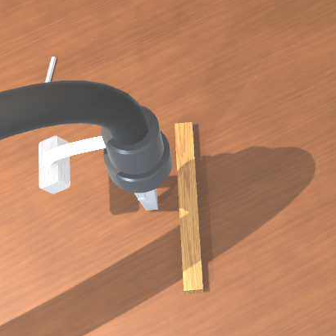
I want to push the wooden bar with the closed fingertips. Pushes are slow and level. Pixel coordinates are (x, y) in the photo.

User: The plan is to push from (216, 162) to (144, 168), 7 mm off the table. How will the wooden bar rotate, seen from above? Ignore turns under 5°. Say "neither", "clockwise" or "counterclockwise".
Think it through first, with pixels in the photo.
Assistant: In the photo, it goes mostly left.
The center of mass is at (188, 204).
The push's line passes above the center of mass.
Pushing left, above the center of mass, turns it counterclockwise.
Answer: counterclockwise
